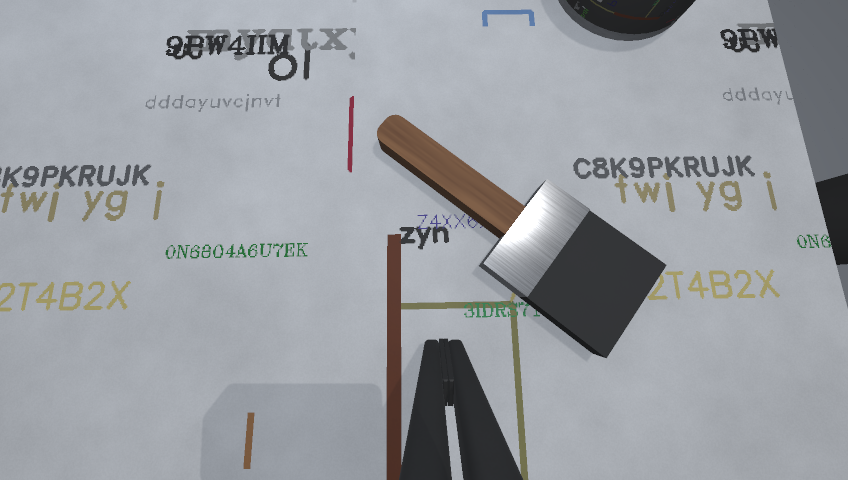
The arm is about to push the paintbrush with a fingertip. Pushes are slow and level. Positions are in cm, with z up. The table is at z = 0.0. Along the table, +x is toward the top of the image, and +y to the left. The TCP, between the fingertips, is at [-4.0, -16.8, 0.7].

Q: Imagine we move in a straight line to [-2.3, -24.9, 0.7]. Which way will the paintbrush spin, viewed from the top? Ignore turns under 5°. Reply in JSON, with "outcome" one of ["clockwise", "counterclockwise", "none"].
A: {"outcome": "counterclockwise"}
